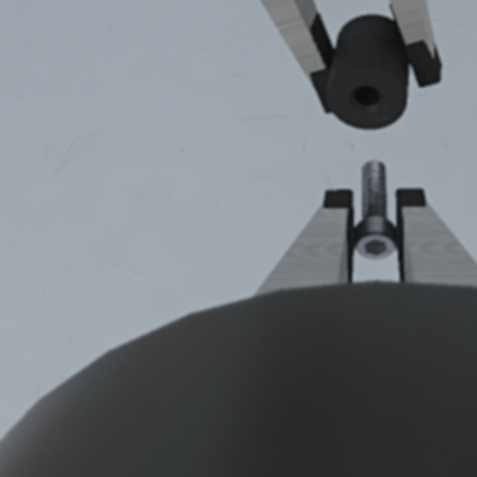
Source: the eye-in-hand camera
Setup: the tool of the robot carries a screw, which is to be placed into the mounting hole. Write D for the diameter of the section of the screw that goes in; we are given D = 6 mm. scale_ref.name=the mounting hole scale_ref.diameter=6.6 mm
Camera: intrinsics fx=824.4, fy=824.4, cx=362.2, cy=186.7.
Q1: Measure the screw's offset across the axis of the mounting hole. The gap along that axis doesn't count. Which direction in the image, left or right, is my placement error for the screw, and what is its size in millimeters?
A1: Right, 3.8 mm
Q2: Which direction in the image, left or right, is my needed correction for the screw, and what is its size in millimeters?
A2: Left, 3.8 mm
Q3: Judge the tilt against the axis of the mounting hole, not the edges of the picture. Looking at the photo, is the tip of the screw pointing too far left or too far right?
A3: It's pointing too far left.
